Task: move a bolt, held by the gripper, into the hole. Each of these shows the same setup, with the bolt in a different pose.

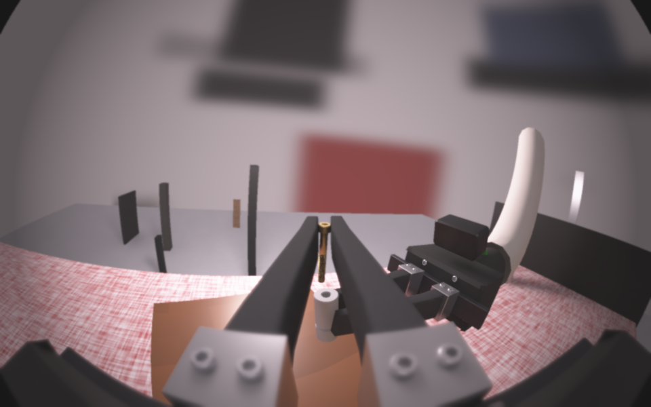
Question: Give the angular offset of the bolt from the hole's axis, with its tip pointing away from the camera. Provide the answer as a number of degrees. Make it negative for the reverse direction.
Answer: 0.4
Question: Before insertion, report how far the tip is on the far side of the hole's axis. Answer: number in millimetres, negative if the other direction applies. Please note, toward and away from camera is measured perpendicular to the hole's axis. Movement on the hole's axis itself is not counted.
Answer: -0.2
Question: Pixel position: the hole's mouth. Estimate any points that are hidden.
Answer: x=326, y=294
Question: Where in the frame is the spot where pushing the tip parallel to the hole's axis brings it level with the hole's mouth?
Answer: x=321, y=294
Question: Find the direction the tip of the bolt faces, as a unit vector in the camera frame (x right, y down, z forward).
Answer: [-0.06, 0.97, 0.25]

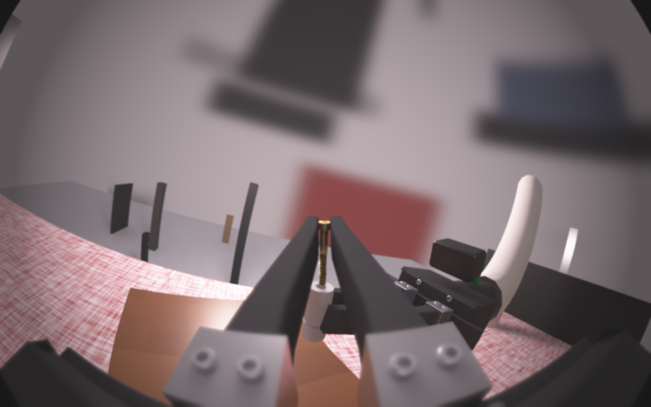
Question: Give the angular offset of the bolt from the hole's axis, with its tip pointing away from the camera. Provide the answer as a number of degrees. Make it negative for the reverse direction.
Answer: -0.3
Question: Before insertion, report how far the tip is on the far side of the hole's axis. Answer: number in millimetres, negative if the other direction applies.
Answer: -1.3
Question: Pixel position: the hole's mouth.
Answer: x=321, y=286
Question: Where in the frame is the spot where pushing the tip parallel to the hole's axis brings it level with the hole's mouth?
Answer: x=321, y=287
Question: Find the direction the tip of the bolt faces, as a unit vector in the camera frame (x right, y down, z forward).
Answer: [-0.04, 1.00, 0.09]

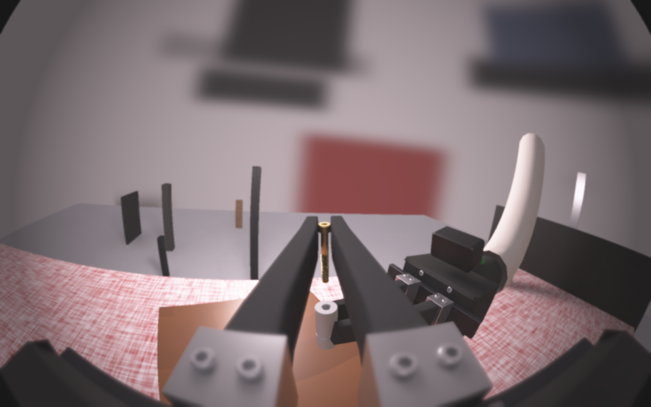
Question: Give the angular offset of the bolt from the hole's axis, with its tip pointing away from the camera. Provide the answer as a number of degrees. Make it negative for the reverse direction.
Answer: 0.0
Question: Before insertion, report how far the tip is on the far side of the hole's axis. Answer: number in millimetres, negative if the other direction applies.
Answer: -4.6
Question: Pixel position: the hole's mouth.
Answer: x=326, y=307
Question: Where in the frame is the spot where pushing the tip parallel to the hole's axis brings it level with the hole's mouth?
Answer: x=325, y=311
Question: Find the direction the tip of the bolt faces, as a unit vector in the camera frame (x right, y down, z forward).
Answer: [0.01, 0.97, 0.24]

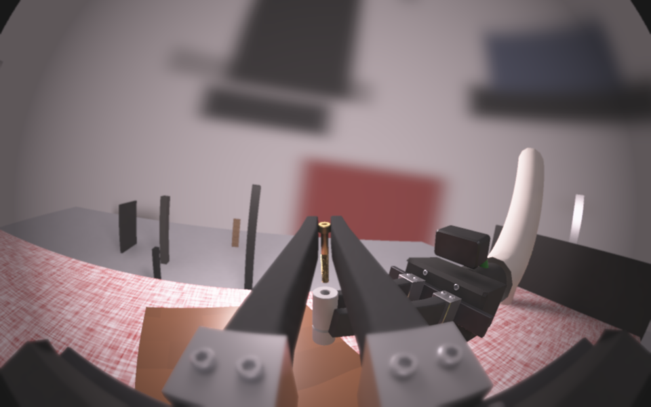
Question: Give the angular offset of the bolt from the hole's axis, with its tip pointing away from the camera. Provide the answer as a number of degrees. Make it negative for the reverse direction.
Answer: 6.4
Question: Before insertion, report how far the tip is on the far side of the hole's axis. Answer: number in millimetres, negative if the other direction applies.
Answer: 1.9
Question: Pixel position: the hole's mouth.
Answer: x=325, y=292
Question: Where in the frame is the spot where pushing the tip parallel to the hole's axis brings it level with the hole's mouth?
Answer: x=325, y=290
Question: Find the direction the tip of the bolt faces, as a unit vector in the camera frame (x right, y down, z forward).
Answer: [0.01, 0.97, 0.24]

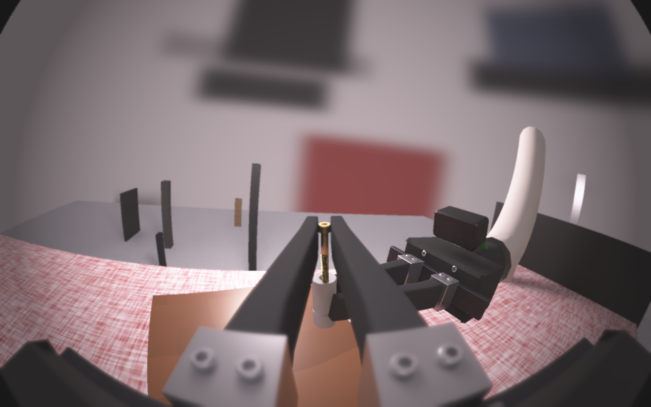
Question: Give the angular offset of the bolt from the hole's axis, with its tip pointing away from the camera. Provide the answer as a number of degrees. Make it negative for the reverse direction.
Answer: 0.2
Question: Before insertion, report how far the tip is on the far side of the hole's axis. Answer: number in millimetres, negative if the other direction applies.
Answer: -4.1
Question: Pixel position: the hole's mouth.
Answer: x=324, y=277
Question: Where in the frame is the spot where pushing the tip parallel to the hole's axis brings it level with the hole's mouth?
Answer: x=325, y=281
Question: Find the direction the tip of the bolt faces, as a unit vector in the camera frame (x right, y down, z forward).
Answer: [0.01, 0.97, 0.24]

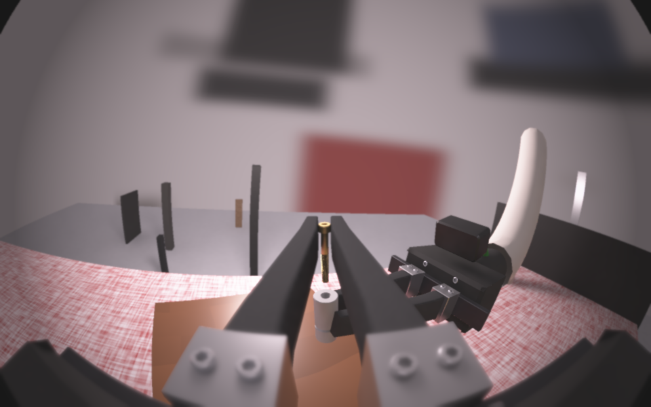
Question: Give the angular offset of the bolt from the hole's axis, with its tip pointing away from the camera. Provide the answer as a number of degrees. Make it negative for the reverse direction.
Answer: 0.0
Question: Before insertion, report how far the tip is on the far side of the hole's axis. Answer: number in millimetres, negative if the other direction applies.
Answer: 0.0
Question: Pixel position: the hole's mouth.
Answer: x=325, y=295
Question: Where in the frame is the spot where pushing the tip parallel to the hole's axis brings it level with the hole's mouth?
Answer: x=325, y=295
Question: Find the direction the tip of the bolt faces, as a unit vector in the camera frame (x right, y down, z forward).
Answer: [0.01, 0.97, 0.24]

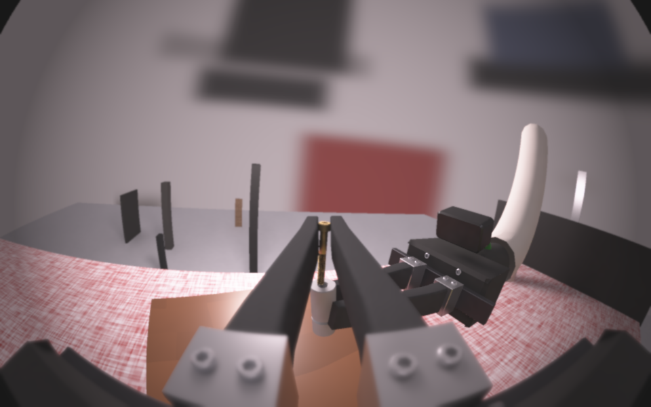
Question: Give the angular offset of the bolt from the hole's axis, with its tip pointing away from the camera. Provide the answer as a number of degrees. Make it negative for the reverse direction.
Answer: -5.6
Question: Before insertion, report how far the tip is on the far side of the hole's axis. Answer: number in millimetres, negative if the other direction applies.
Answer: 0.3
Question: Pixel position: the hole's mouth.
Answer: x=322, y=284
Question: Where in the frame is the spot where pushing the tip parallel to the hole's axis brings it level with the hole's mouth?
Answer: x=320, y=284
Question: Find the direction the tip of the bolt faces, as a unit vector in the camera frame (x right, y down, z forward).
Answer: [-0.07, 0.99, 0.15]
